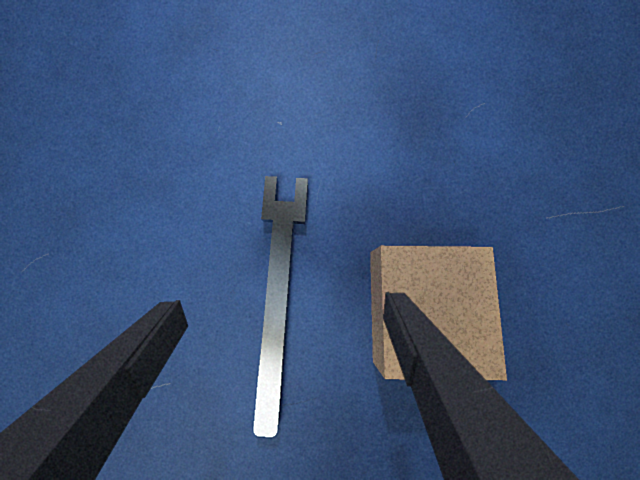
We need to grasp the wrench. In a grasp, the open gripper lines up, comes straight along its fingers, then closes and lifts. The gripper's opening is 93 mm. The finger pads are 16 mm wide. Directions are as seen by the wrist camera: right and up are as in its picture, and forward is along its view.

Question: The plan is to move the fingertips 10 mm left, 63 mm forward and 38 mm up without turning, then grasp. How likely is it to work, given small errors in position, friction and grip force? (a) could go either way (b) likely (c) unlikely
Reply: c

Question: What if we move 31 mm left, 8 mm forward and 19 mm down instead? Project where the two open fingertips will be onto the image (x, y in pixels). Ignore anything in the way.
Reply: (131, 346) and (318, 339)

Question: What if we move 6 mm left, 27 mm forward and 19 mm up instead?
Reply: (198, 267) and (361, 260)

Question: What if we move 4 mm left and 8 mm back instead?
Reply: (166, 318) and (380, 309)

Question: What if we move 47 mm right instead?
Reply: (284, 312) and (483, 305)
